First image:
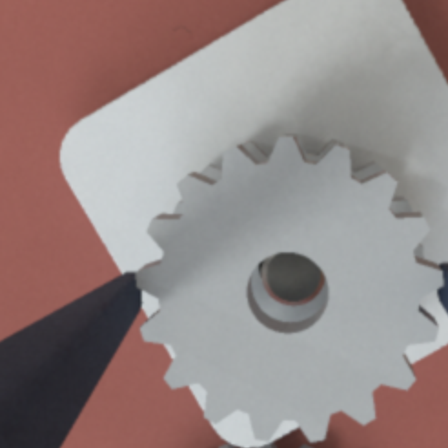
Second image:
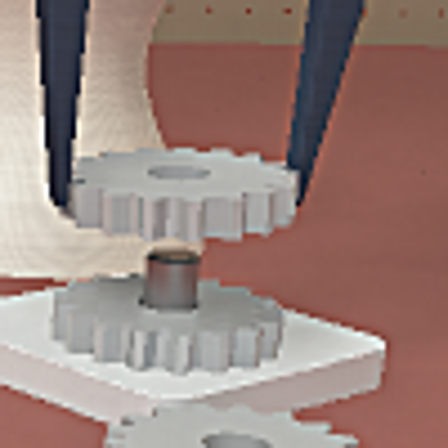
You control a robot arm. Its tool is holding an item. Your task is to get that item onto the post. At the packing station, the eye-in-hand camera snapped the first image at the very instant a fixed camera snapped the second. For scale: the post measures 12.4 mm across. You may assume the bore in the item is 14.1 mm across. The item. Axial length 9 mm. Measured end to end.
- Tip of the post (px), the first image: (293, 274)
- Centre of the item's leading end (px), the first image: (290, 283)
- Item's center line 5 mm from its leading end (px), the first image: (288, 288)
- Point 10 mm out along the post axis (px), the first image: (293, 284)
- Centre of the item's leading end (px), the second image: (175, 212)
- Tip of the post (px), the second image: (174, 253)
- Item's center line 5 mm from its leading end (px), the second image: (177, 190)
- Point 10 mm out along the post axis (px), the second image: (178, 209)
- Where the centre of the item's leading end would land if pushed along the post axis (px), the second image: (171, 253)
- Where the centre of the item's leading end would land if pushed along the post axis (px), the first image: (290, 275)
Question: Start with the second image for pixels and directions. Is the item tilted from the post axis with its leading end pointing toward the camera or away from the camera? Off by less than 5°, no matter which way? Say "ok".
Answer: ok
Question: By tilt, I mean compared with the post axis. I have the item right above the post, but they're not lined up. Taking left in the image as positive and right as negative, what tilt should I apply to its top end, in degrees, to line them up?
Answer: -2.7°
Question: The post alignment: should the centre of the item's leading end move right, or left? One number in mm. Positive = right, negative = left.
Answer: 1
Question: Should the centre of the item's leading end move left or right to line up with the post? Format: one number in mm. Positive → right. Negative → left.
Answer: 1
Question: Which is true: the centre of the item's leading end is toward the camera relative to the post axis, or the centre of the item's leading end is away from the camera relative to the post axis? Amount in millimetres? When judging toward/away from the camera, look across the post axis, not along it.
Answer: 0 mm
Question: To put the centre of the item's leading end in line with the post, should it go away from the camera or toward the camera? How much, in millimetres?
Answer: 0 mm
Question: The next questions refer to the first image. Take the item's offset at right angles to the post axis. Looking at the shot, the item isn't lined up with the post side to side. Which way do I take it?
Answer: Right
